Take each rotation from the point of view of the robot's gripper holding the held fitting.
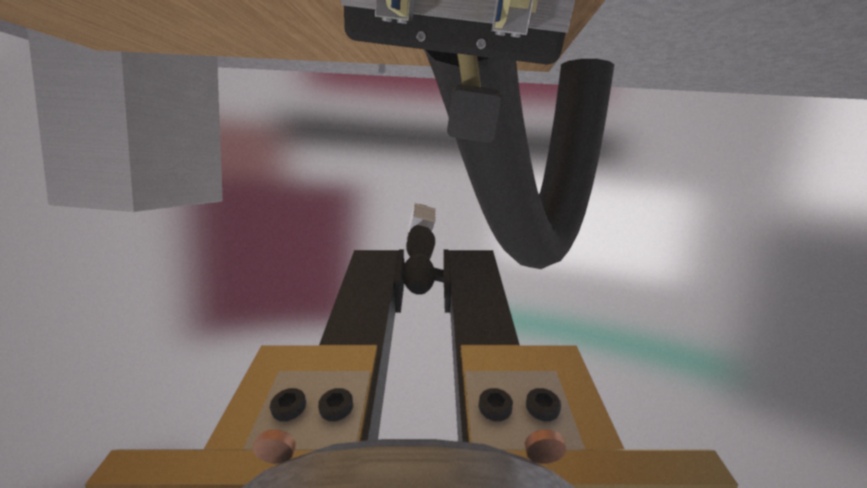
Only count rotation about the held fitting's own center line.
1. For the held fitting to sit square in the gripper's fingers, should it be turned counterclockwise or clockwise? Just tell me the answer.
counterclockwise
